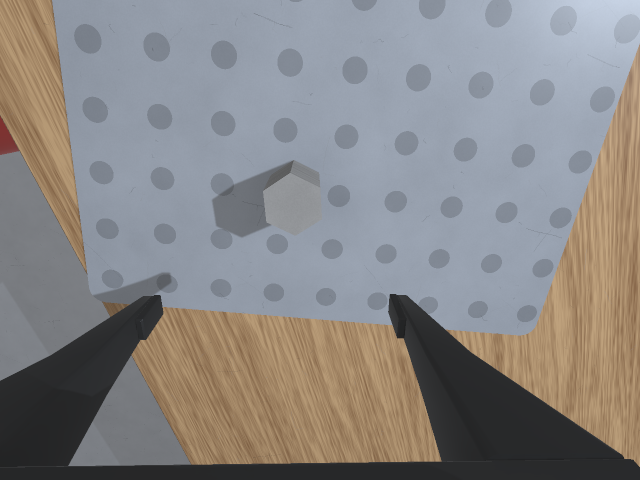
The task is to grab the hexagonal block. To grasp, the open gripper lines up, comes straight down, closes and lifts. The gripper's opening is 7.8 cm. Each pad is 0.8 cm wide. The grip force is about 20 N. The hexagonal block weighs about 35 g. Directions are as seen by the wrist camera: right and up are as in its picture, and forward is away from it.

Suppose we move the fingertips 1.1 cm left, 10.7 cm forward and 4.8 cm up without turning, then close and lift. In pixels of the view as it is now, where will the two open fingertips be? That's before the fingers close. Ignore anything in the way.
(216, 197) and (340, 197)

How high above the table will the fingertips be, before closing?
2.1 cm

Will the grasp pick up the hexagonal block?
Yes
